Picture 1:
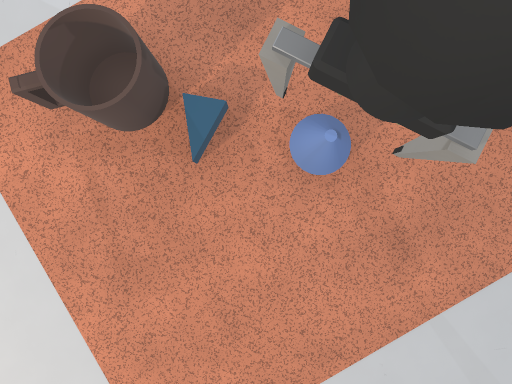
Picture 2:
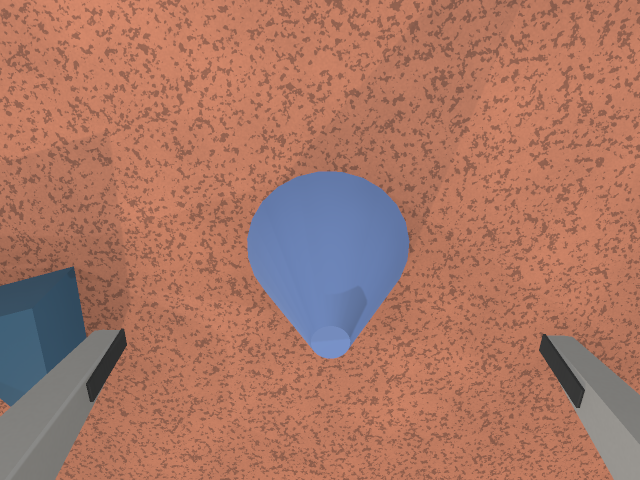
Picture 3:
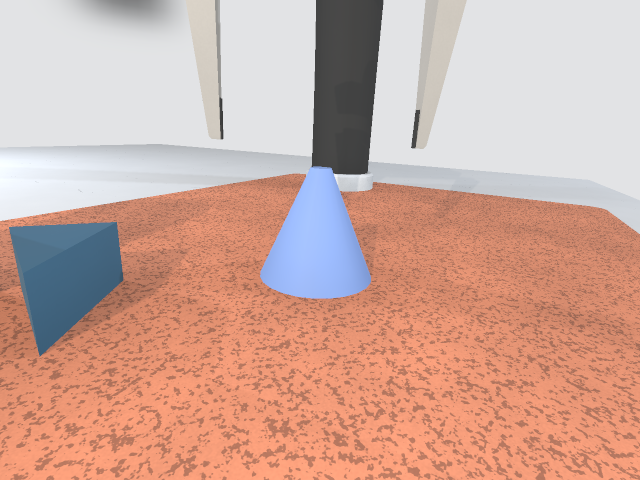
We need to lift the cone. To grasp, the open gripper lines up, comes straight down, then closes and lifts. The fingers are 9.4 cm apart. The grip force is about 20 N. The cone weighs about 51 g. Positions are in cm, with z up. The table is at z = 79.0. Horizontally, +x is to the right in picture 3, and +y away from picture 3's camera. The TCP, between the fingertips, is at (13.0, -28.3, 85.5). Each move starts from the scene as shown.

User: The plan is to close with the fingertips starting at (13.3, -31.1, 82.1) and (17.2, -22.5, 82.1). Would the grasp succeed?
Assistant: No.

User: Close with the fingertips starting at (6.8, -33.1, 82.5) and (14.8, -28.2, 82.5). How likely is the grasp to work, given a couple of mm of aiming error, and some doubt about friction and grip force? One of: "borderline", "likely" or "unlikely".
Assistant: likely

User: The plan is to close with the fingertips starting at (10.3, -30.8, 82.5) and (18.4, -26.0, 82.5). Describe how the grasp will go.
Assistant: It's held firmly, and lifts cleanly.

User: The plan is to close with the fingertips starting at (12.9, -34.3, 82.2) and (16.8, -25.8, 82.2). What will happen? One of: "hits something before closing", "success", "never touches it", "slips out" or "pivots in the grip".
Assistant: never touches it

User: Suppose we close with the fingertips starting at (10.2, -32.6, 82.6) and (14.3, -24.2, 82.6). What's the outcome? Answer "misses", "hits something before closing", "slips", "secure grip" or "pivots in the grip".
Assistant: slips

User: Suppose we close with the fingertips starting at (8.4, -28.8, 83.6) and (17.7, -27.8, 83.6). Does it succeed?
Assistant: No.

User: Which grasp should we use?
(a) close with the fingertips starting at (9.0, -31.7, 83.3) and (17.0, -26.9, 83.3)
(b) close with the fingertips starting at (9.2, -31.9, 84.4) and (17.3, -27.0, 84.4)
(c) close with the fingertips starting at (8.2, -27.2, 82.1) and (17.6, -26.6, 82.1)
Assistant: (a)
